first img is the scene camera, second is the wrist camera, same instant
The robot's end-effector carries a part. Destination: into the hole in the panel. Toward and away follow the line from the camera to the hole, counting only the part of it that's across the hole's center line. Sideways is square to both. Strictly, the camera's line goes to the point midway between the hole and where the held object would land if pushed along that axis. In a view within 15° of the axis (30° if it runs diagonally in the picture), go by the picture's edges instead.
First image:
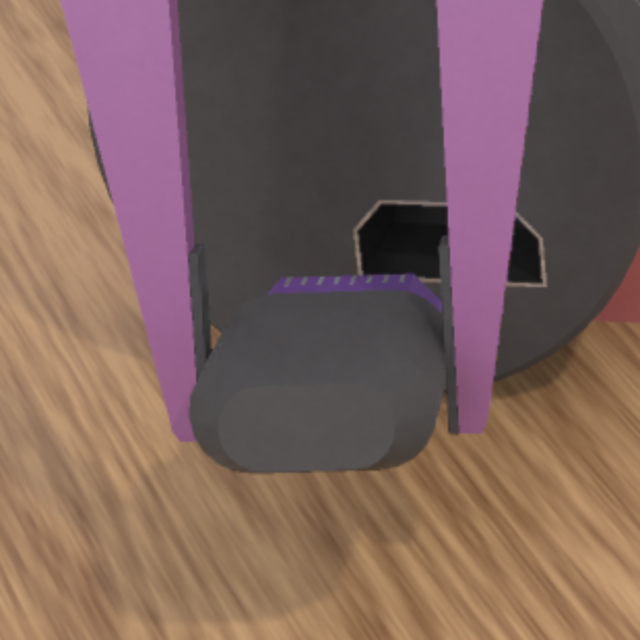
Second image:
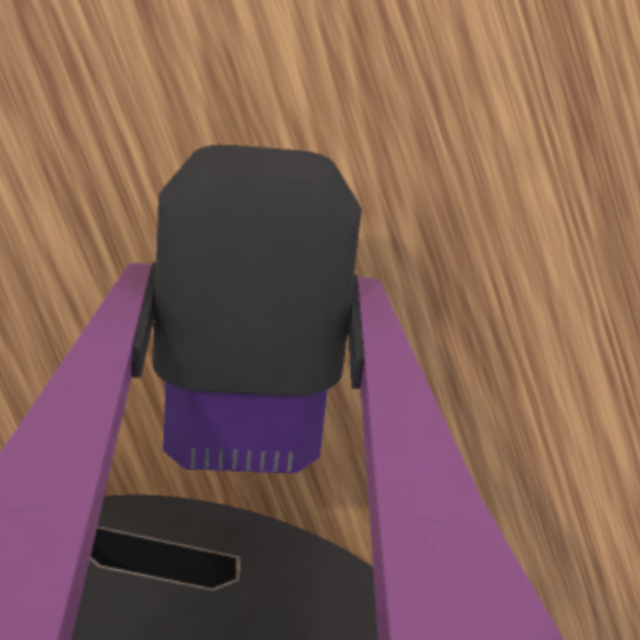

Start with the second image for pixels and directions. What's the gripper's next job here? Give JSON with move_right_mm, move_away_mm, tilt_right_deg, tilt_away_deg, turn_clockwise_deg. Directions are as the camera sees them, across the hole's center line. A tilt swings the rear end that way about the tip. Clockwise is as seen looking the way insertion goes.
{"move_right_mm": -7.0, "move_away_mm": -0.7, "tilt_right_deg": 11, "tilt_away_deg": 15, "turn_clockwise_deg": 0}
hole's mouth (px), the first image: (448, 242)
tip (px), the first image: (349, 314)
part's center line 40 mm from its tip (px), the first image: (313, 408)
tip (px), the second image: (242, 451)
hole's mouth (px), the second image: (159, 559)
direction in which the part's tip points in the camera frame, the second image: [-0.13, 0.90, 0.41]
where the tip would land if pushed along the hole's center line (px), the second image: (205, 568)
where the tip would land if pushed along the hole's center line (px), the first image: (394, 240)

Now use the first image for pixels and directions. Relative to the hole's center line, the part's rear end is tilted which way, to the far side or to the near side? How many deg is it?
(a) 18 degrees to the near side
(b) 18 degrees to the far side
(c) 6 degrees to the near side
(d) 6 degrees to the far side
a

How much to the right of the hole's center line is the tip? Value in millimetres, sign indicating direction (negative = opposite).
-6.0

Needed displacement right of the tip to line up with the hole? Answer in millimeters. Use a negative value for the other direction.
6.0
